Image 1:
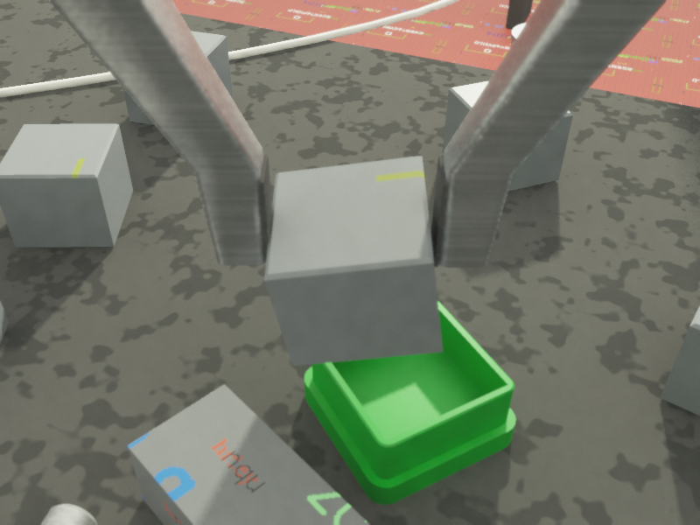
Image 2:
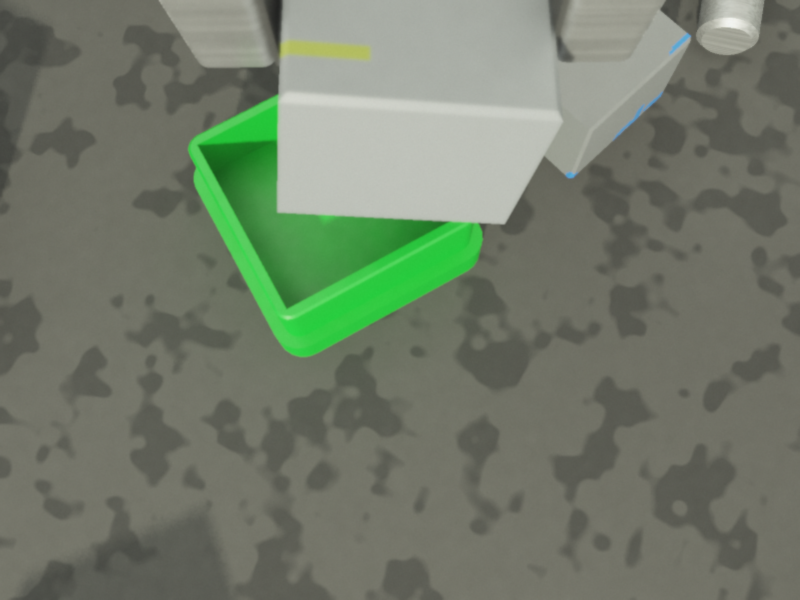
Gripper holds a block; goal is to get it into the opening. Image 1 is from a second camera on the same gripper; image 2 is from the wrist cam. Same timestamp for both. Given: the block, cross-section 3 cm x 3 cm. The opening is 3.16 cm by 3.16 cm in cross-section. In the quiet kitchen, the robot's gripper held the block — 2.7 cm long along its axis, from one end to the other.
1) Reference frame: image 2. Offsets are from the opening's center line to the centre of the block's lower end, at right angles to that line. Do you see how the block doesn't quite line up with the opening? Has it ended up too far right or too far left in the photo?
It's ended up too far right.

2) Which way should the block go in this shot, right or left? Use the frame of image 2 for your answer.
It should go left.

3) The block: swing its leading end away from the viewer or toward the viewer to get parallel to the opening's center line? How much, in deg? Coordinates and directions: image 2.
4° away

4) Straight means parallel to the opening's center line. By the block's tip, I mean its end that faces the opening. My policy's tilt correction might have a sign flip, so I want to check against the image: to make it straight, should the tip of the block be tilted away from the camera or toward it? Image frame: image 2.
The tip should be tilted away from the camera.

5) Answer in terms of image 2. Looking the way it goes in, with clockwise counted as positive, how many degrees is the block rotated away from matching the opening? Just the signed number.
+29

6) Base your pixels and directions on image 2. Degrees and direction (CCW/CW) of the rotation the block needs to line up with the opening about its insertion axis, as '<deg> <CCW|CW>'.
29 CCW

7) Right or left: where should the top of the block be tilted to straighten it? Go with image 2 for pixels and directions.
left
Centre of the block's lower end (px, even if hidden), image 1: (366, 304)
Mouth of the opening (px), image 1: (410, 363)
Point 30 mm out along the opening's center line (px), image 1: (419, 263)
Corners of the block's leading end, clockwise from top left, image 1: (303, 264), (428, 250), (439, 351), (297, 364)
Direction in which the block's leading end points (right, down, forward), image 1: [0.15, 0.69, 0.70]
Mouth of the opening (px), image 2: (329, 178)
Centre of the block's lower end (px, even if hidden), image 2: (391, 122)
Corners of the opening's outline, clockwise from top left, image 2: (196, 144), (368, 57), (465, 213), (286, 309)
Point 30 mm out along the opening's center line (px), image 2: (305, 82)
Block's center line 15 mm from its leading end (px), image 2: (406, 56)
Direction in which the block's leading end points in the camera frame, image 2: [-0.13, 0.35, 0.93]
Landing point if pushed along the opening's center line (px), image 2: (395, 176)
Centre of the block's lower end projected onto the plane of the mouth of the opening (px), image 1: (364, 363)
